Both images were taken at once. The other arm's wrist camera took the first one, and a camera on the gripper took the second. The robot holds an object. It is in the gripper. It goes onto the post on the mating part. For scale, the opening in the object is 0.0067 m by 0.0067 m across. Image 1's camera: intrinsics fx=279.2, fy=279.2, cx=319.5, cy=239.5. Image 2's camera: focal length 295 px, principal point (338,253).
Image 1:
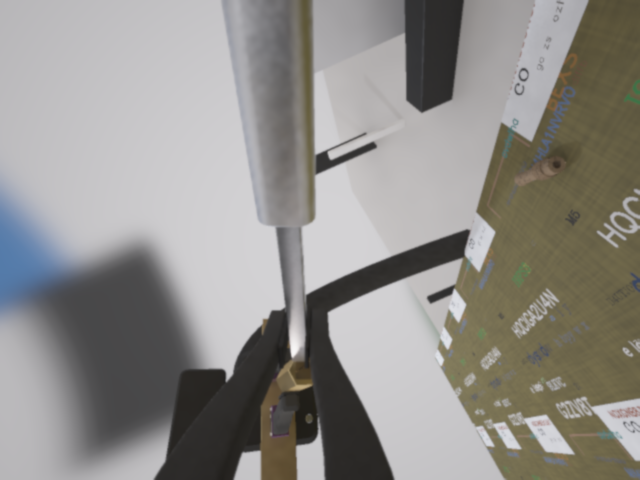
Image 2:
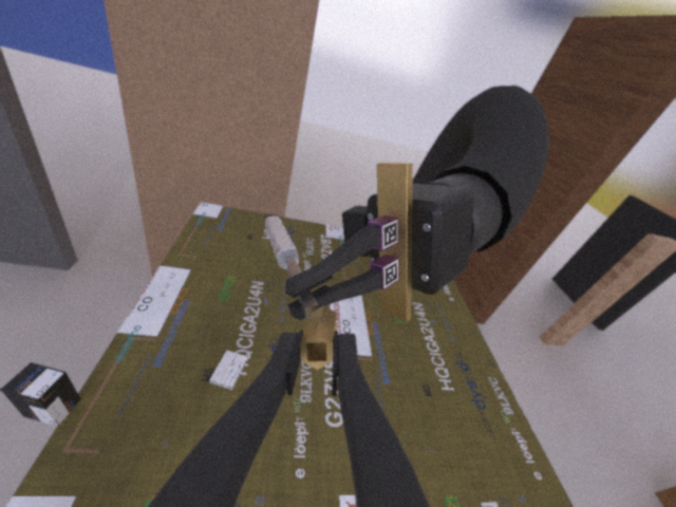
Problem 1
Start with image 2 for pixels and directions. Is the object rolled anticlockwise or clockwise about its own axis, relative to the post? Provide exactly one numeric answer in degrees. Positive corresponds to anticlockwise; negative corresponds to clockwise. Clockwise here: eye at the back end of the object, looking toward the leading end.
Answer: -5

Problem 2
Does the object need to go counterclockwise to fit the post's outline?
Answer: Yes

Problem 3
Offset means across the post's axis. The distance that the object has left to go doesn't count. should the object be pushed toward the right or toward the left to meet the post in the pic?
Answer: toward the left

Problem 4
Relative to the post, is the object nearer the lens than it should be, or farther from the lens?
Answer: Farther

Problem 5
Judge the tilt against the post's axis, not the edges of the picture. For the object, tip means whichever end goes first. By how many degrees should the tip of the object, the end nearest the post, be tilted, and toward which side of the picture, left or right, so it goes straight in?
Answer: 13° to the left

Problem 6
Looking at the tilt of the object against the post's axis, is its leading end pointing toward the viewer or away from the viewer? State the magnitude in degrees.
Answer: Away, 21 degrees

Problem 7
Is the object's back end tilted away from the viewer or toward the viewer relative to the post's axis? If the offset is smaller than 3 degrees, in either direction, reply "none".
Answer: Toward
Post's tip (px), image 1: (300,353)
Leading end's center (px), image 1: (303,370)
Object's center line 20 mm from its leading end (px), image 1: (293,376)
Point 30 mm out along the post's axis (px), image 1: (303,387)
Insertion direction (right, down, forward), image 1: [0.00, -0.78, -0.62]
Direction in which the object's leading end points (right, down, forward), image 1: [0.28, -0.52, -0.81]
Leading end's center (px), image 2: (324,319)
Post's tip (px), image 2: (312,312)
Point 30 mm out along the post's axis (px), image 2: (331,355)
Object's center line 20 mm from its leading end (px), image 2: (320,337)
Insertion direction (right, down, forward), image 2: [-0.31, -0.35, 0.88]
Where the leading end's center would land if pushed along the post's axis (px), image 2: (321,312)
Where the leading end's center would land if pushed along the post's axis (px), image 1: (303,363)
